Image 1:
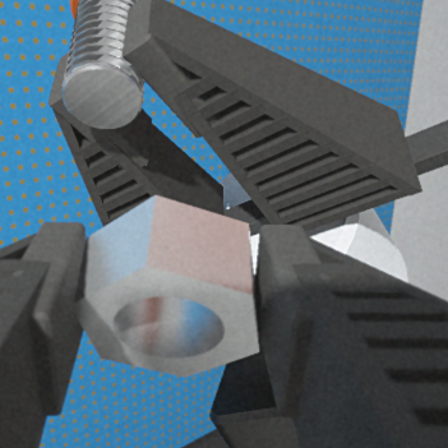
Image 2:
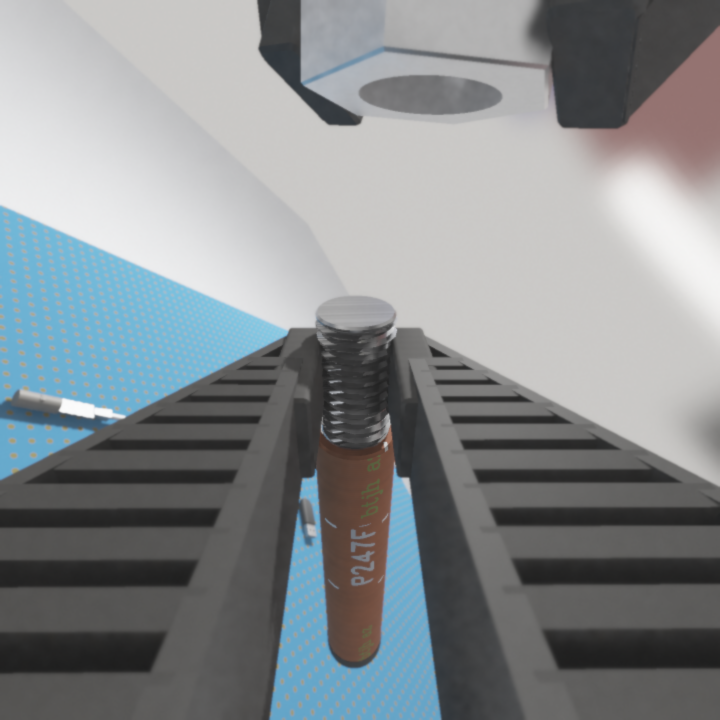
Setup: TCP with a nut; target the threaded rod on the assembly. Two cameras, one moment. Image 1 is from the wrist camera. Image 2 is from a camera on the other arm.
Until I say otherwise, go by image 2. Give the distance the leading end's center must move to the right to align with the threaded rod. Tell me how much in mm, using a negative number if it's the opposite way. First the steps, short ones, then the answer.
Leading end at (428, 98), threaded rod at (356, 309)
Gap along the axis ≈ 32.5 mm
Pushed straight on, it lands at (407, 342)
Its miss has a component of 52.9 px to the right
Scale that way ≈ 5.73 px/mm
Offset = 52.9 / 5.73 = 9.2 mm
Final answer: -9.2

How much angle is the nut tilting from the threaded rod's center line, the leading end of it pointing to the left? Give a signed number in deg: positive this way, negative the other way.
+2

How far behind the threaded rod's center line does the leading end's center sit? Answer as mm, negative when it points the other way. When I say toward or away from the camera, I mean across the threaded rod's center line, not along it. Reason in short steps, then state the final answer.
Image 2: leading end at (428, 98), threaded rod at (356, 309)
Image 1: leading end at (174, 260), threaded rod at (102, 101)
Let g be the gap along the axis, d the offset away from image 2's camera, and s the offset to the right in image 2
s ≈ 9.2 mm
In image 2 it looks 24.6 mm out along the axis: 0.91 g + 0.41 d - 0.03 s = 24.6
In image 1 it looks 23.1 mm out along the axis: 0.67 g - 0.53 d - 0.53 s = 23.1
Solving: g = 32.6 mm, d = -11.6 mm
Final answer: -11.6

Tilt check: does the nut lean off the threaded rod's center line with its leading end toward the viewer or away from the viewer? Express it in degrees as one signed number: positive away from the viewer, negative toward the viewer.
-10
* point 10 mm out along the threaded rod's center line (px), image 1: (97, 138)
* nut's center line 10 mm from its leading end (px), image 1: (170, 309)
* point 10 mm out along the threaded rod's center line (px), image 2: (356, 257)
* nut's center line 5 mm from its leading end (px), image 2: (434, 45)
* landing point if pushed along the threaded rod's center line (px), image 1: (175, 121)
